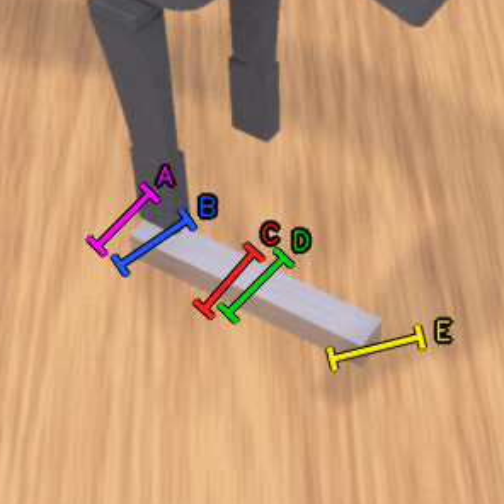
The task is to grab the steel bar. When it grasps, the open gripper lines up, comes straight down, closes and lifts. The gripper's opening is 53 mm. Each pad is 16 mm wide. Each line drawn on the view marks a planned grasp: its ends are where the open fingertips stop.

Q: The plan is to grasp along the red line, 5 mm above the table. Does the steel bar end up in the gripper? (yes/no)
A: yes
